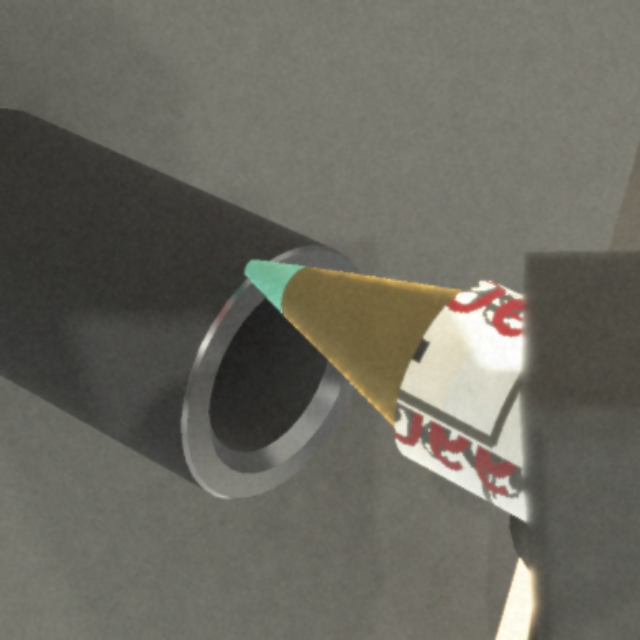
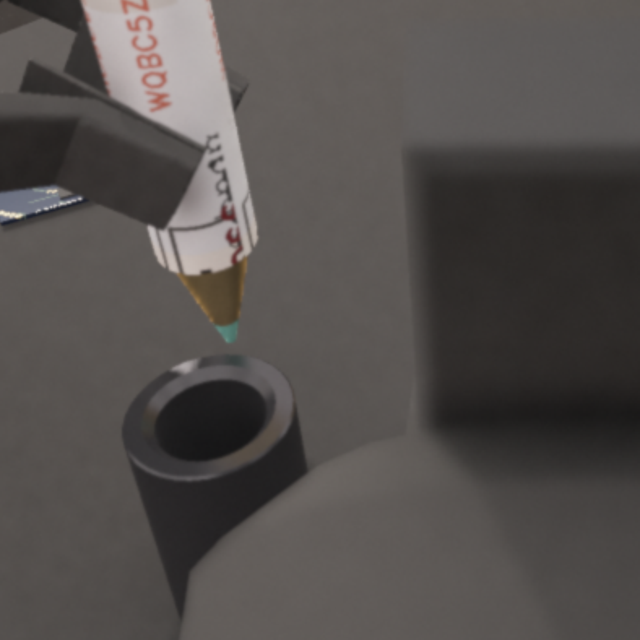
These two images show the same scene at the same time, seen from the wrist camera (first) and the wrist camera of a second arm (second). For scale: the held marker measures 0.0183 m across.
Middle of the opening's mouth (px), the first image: [285, 377]
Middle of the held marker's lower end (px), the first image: [251, 268]
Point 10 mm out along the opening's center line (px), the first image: [355, 412]
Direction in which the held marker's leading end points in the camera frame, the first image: [-0.84, -0.45, 0.29]
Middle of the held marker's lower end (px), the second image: [231, 339]
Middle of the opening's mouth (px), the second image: [209, 411]
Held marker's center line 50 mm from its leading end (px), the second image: [176, 120]
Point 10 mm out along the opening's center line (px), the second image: [199, 369]
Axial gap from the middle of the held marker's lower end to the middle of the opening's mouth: 1.2 mm
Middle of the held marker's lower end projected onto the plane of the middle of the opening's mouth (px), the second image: [232, 344]
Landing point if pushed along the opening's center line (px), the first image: [242, 264]
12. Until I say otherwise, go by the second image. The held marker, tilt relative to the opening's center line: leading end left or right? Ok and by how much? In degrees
Right, 1°
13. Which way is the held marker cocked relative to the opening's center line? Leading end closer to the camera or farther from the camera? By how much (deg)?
Farther, 3°
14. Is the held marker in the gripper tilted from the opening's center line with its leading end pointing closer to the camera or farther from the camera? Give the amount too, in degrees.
Farther, 3°
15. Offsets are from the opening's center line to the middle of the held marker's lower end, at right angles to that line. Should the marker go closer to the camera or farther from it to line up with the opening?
Closer
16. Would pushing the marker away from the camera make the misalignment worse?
Yes
